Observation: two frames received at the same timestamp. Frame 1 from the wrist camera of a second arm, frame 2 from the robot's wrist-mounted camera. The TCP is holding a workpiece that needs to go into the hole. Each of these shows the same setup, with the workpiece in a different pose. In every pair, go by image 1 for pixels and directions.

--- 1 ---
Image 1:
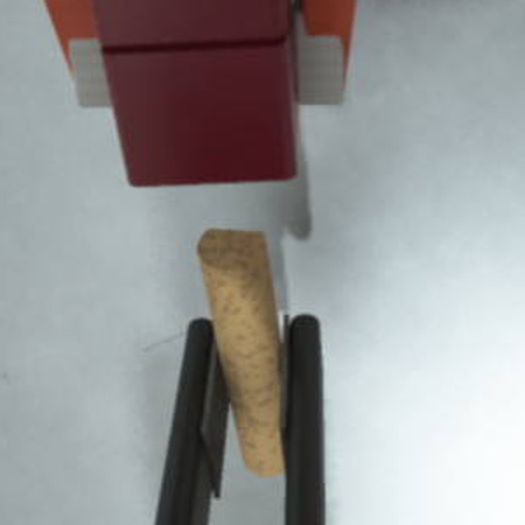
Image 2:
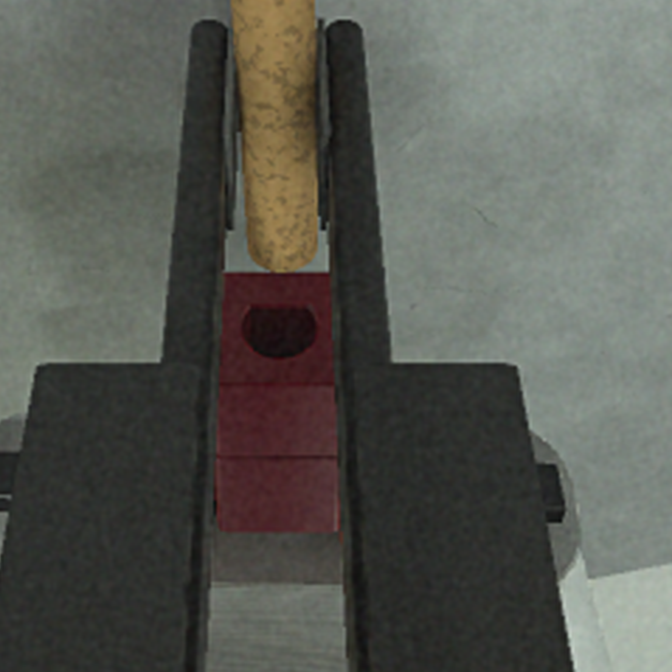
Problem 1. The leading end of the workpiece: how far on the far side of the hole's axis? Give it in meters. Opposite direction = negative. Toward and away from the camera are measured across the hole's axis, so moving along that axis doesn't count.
-0.0001
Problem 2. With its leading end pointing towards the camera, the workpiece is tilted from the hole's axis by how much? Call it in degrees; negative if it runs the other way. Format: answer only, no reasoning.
2
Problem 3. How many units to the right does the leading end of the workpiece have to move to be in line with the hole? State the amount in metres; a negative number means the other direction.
0.0005
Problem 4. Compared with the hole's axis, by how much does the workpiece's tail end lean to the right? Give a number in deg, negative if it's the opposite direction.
2
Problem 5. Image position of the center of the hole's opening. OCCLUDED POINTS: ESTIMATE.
(220, 136)
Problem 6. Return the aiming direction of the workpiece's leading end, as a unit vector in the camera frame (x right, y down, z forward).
[-0.08, -0.85, -0.52]

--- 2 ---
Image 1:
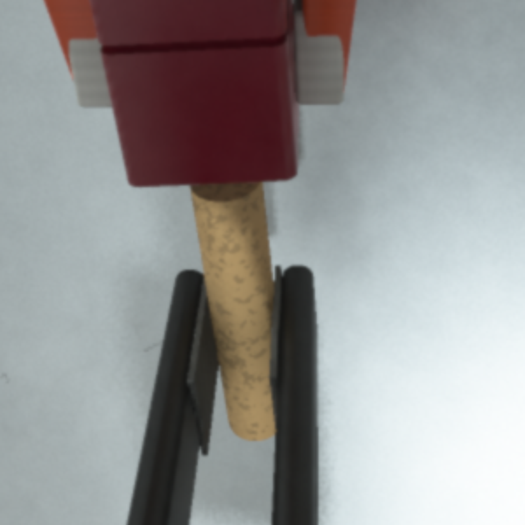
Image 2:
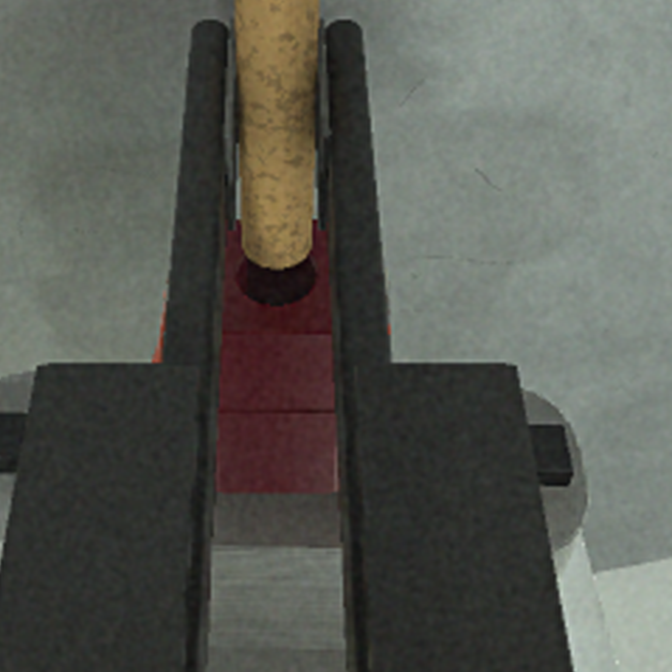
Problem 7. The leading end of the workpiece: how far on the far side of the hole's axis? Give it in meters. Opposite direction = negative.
0.0000
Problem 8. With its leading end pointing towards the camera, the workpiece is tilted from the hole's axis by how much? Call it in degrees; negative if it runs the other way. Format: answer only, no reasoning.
0
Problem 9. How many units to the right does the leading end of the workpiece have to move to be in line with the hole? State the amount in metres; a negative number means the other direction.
0.0000
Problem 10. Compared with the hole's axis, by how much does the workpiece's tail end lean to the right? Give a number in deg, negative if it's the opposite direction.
0
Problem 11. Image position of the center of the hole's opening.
(220, 136)
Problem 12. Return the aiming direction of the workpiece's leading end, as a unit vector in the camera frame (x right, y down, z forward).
[-0.05, -0.87, -0.50]

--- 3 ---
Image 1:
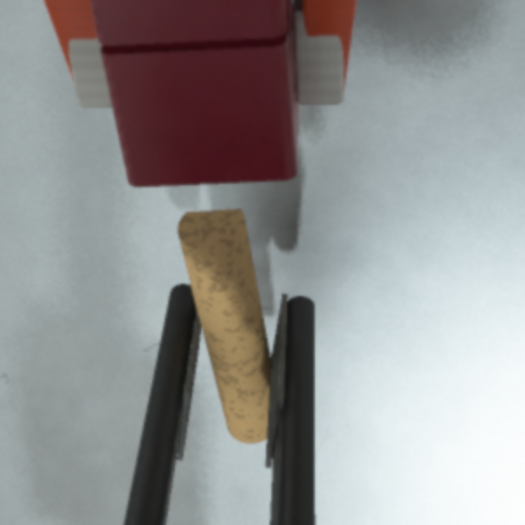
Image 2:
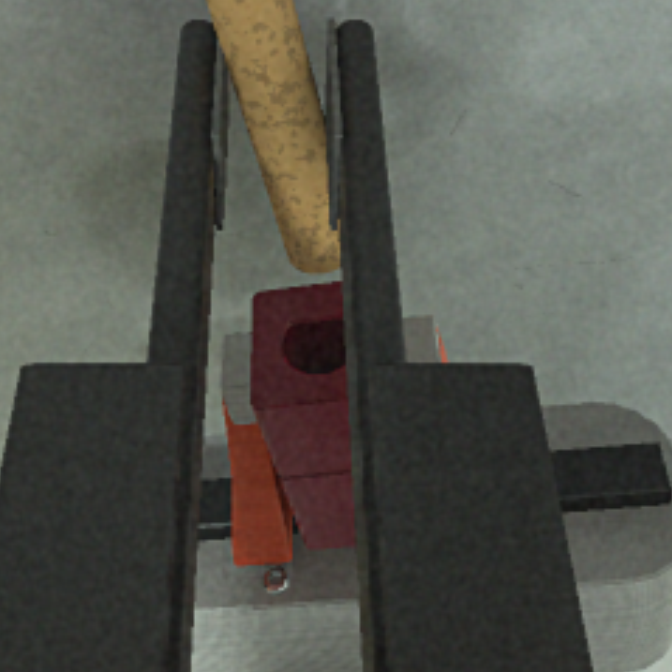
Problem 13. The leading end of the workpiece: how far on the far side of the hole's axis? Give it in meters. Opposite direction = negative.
0.0036
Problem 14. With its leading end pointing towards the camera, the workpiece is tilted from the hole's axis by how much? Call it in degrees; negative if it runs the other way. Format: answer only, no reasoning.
5
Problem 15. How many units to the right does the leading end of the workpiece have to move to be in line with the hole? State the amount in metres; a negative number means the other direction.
0.0032
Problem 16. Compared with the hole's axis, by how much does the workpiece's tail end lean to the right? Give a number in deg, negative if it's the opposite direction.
3
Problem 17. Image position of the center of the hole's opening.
(220, 136)
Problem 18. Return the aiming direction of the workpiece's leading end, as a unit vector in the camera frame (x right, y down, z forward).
[-0.08, -0.82, -0.57]

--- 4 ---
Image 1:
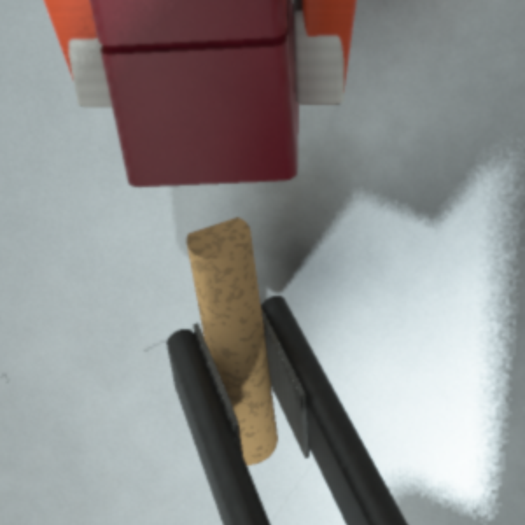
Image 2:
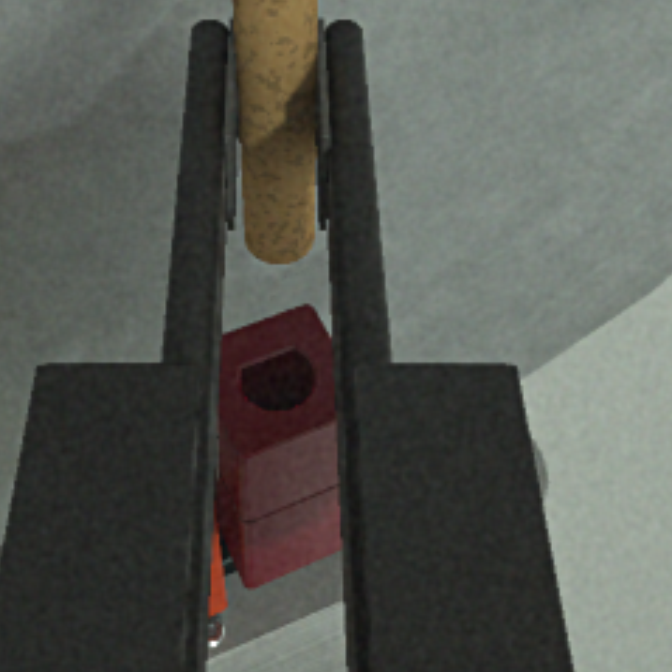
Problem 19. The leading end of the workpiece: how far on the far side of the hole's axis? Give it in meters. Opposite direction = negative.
0.0080
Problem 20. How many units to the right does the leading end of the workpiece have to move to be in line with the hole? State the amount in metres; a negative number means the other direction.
0.0024
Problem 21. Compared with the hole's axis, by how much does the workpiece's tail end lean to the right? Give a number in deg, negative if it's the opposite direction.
1
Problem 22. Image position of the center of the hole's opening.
(220, 136)
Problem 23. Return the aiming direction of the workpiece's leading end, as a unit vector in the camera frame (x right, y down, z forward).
[-0.06, -0.87, -0.50]

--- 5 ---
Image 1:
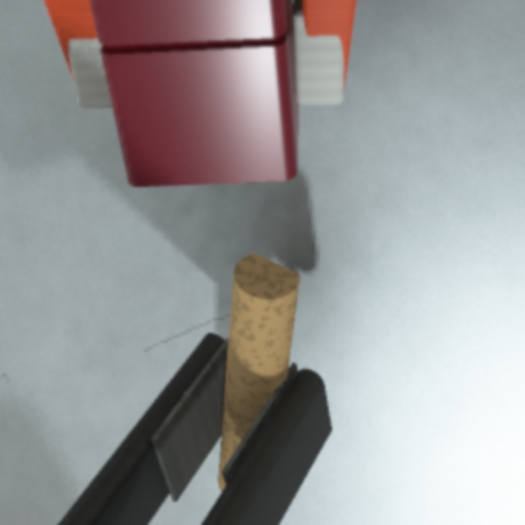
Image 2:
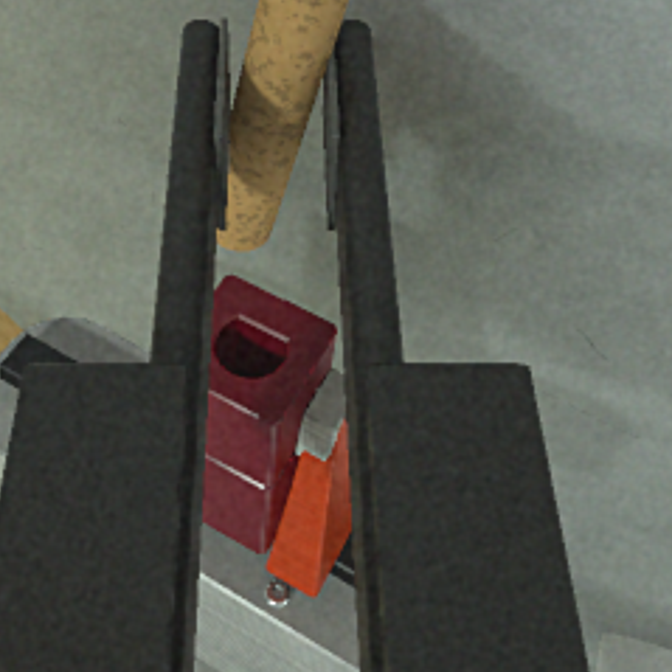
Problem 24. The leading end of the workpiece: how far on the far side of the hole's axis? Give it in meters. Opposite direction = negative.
0.0006
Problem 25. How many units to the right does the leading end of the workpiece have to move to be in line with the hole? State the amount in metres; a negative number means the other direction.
-0.0045
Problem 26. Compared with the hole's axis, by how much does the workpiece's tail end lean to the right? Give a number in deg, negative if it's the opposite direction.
-9
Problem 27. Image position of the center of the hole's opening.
(220, 136)
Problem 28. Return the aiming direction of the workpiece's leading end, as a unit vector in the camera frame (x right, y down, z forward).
[0.10, -0.87, -0.49]
